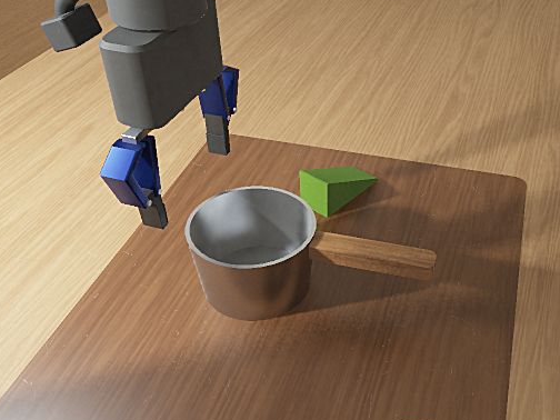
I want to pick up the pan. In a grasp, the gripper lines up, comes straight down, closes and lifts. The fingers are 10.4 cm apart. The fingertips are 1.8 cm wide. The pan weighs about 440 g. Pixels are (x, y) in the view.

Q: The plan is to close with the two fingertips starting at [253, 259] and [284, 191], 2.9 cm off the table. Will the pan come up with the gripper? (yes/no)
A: yes
